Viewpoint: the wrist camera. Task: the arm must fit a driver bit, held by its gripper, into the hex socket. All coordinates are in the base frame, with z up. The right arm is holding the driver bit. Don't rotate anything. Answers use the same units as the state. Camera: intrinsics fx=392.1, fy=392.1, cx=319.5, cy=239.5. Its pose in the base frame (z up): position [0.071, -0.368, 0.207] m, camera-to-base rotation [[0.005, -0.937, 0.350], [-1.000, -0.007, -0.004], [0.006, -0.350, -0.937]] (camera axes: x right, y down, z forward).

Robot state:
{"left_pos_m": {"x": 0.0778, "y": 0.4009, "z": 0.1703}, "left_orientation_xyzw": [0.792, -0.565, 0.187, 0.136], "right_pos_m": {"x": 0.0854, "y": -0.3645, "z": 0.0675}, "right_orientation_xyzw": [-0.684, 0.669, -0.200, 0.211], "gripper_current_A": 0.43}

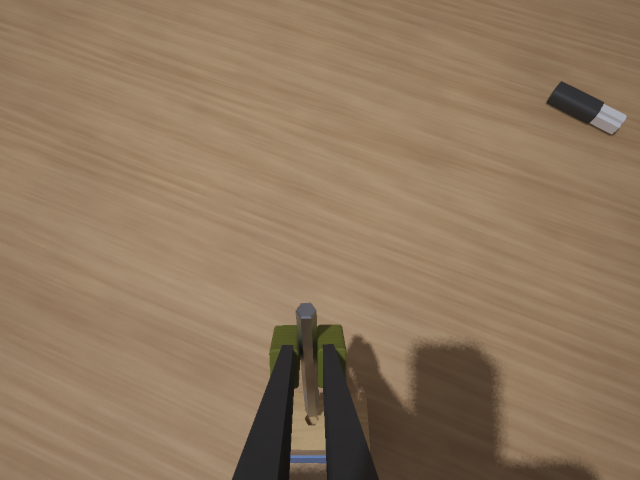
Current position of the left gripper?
{"x": 0.0778, "y": 0.4009, "z": 0.1703}
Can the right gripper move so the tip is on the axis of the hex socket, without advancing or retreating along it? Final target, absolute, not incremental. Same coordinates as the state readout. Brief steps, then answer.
Now at {"x": 0.0854, "y": -0.3645, "z": 0.0675}
Move by {"x": -0.0008, "y": 0.0002, "z": 0.0003}
x: 0.0854 - 0.0008 = 0.0846
y: -0.3645 + 0.0002 = -0.3643
z: 0.0675 + 0.0003 = 0.0678
Final answer: {"x": 0.0846, "y": -0.3643, "z": 0.0678}
